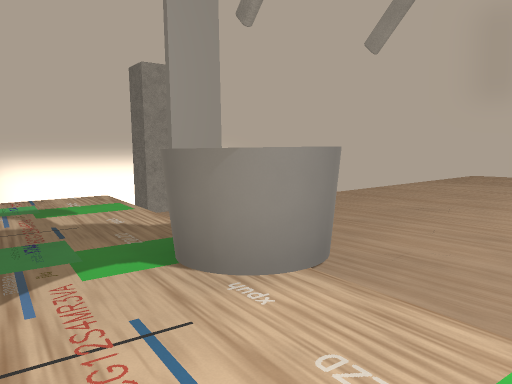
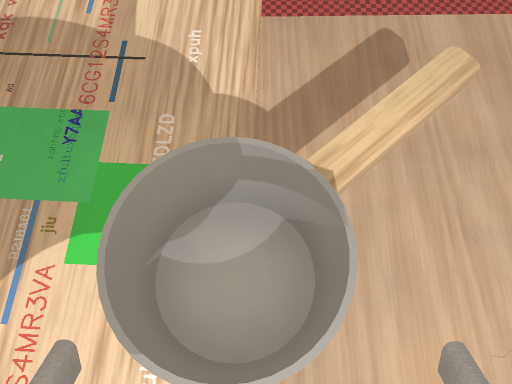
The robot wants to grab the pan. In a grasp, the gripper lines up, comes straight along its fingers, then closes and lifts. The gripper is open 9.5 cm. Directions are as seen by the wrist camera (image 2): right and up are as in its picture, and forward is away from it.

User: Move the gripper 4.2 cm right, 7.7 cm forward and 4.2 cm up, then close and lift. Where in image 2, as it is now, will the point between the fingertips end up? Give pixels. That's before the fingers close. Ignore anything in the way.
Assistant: [349, 195]

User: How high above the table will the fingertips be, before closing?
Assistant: 7.7 cm

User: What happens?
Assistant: The fingers miss it, and close on air.

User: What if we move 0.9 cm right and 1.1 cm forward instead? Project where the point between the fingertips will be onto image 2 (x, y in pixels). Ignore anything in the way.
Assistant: [290, 342]

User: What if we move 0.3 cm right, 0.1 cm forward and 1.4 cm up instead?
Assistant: [269, 301]

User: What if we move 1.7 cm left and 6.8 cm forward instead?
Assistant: [219, 292]

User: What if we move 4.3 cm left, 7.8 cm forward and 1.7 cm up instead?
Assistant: [164, 249]

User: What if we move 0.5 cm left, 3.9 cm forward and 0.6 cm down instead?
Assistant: [245, 330]

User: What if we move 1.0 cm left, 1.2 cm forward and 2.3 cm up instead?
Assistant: [224, 263]
